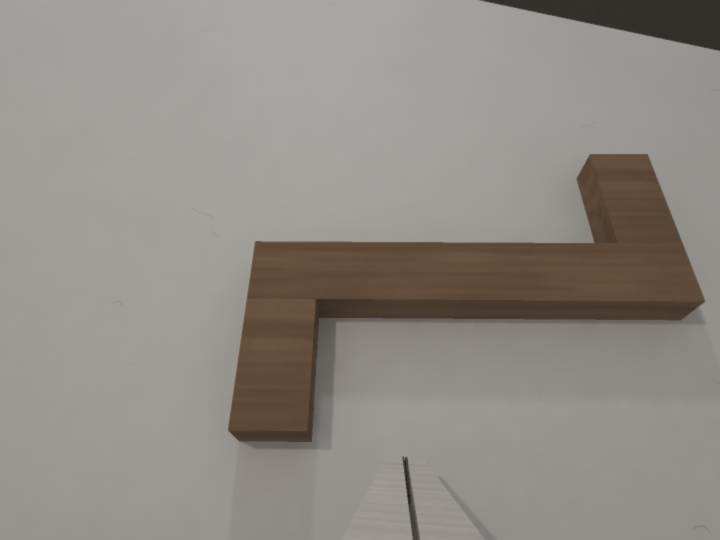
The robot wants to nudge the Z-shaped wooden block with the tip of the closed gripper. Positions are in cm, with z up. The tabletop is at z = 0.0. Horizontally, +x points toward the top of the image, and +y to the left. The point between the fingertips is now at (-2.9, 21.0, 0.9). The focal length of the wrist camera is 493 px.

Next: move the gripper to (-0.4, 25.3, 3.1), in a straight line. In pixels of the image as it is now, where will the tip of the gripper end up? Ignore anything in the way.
(247, 365)

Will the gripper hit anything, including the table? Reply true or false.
false

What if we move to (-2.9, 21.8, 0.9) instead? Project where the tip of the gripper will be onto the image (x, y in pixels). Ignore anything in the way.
(375, 475)
